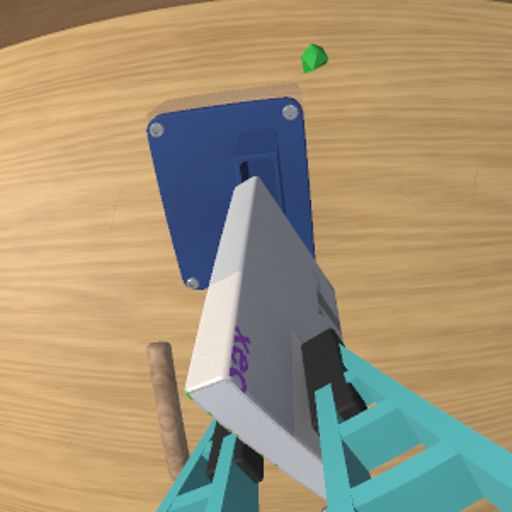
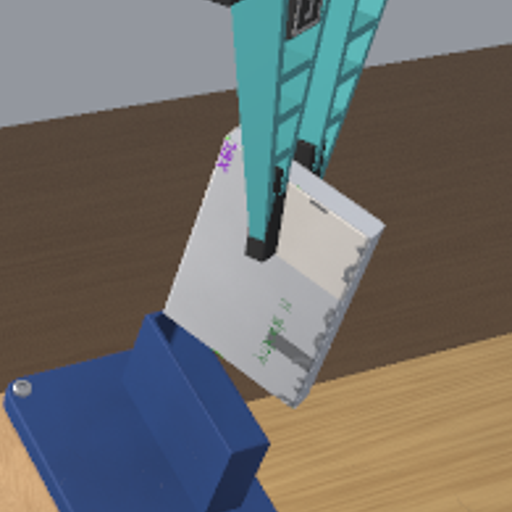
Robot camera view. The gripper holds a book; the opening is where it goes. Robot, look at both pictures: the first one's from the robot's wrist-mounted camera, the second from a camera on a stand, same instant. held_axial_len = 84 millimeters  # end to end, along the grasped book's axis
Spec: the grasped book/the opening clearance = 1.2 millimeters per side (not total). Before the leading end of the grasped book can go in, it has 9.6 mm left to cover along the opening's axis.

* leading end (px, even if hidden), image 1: [287, 243]
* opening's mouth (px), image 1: [266, 232]
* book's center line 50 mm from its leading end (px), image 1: [290, 342]
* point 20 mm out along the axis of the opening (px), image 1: [265, 260]
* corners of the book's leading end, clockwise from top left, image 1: [234, 187], [256, 175], [334, 290], [314, 299]
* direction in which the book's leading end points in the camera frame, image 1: [-0.02, -0.48, 0.88]
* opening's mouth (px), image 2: [207, 376]
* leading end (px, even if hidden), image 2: [235, 353]
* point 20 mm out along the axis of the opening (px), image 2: [223, 337]
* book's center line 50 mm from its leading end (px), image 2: [275, 253]
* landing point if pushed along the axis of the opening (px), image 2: [227, 371]
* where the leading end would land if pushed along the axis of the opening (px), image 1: [286, 230]

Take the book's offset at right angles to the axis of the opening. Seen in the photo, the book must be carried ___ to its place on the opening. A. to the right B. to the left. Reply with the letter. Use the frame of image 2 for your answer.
B

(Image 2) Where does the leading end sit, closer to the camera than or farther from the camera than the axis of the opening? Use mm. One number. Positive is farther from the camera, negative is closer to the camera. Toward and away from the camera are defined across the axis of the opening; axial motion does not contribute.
+5.7

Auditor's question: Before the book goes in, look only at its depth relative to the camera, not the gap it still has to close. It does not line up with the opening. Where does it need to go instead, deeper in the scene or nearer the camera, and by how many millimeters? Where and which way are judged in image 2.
Nearer the camera, 5.7 mm

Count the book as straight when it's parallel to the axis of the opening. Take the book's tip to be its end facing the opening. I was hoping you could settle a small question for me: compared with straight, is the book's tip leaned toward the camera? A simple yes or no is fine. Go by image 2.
No

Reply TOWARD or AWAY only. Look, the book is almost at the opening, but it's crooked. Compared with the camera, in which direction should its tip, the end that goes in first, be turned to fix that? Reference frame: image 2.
TOWARD

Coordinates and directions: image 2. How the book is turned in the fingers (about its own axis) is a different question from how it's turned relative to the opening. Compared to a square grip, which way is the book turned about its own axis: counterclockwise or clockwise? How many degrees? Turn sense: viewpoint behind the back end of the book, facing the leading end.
0°

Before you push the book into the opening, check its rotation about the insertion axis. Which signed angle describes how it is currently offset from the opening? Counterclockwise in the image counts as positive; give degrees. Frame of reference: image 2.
+25°

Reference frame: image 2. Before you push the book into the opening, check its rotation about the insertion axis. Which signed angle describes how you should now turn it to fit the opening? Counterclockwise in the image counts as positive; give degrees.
-25°
